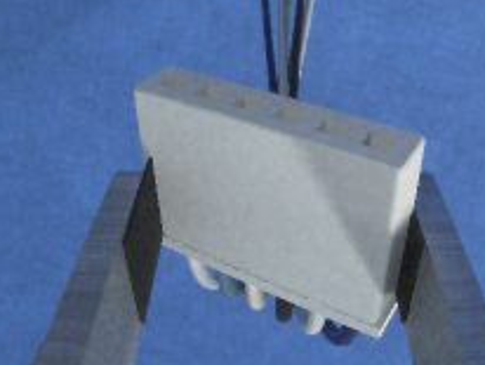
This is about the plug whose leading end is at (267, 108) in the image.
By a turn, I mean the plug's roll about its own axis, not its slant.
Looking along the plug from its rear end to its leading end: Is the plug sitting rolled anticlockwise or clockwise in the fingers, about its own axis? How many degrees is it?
Anticlockwise, 31 degrees
